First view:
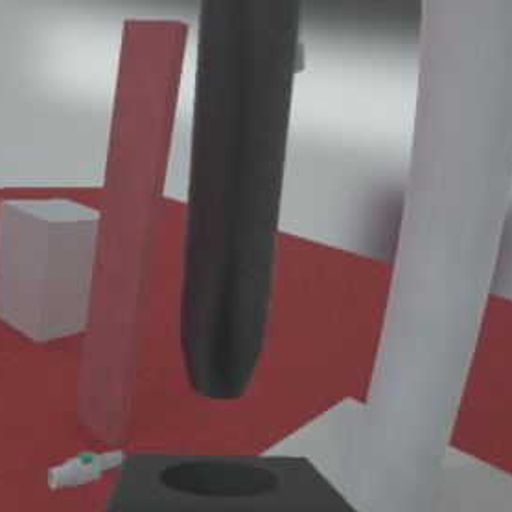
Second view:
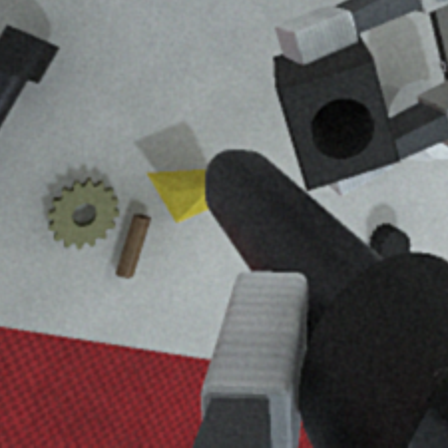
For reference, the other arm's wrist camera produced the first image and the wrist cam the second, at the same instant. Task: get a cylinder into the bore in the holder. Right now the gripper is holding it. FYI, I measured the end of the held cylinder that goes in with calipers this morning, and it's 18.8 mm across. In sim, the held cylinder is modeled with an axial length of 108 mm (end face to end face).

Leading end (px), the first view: (217, 384)
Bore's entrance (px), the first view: (218, 477)
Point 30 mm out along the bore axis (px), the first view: (219, 289)
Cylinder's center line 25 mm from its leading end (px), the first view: (227, 277)
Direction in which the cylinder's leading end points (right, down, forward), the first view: [-0.05, 0.97, 0.24]
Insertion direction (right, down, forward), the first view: [-0.02, 0.99, -0.12]
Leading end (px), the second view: (228, 172)
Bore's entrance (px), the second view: (342, 129)
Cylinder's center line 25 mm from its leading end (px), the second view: (258, 206)
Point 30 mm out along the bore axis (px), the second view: (358, 180)
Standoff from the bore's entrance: 10.5 mm
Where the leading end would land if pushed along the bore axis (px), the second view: (230, 154)
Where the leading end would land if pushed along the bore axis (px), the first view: (217, 433)
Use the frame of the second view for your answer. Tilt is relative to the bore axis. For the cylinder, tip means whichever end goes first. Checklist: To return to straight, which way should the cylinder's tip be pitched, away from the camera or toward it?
The tip should be pitched 6.5° toward the camera.
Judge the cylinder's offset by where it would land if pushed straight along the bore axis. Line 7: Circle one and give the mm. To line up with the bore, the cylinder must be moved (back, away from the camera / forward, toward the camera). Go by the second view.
Forward, toward the camera, 3.5 mm
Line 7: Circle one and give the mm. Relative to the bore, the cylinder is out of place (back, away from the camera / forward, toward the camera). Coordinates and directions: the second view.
Back, away from the camera, 3.5 mm
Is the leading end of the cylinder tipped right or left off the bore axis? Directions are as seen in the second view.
Left
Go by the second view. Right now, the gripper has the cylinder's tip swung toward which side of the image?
Left
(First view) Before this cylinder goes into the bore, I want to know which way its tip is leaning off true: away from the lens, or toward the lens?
Away from the lens
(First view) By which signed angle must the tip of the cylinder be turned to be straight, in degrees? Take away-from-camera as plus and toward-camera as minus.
-20.6°
